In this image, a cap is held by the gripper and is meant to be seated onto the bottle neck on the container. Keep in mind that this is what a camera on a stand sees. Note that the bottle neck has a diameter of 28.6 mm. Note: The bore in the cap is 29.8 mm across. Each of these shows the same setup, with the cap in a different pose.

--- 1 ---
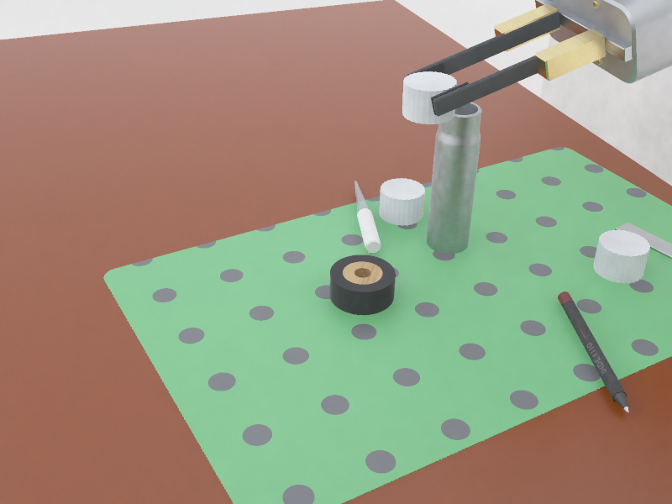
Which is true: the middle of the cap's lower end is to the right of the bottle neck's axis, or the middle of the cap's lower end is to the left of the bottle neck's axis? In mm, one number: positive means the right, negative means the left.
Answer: -22.0
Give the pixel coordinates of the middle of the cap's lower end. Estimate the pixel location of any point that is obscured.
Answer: x=428, y=113
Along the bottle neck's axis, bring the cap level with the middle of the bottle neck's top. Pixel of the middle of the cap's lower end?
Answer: x=428, y=114

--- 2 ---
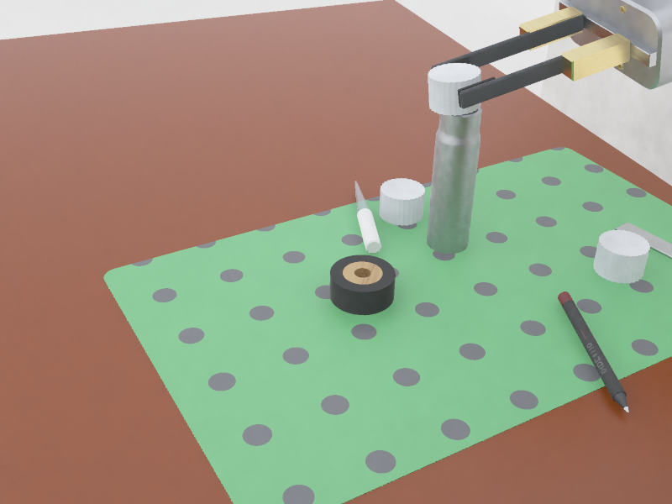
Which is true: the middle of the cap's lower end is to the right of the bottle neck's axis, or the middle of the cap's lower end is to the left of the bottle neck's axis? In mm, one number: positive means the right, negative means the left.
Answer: -4.3
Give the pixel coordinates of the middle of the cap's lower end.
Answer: x=455, y=104
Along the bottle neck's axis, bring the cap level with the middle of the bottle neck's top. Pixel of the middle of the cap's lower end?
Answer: x=454, y=110

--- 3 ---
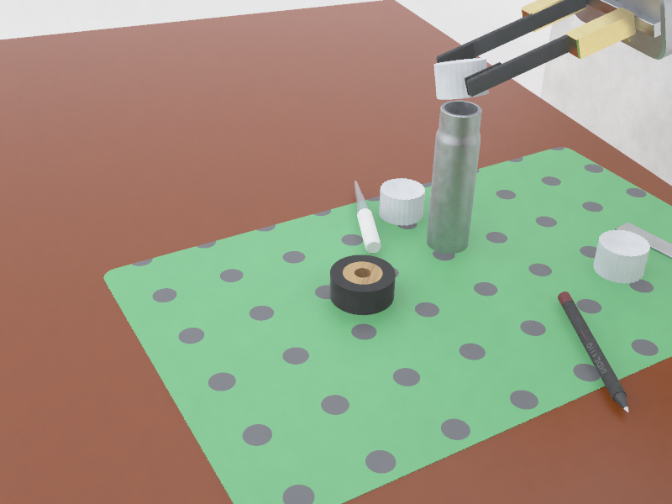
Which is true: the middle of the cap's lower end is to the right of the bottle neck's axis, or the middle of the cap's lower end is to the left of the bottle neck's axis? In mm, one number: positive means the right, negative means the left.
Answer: 0.1
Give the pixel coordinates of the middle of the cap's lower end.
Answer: x=462, y=95
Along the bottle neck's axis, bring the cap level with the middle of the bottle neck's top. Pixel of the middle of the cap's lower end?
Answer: x=461, y=106
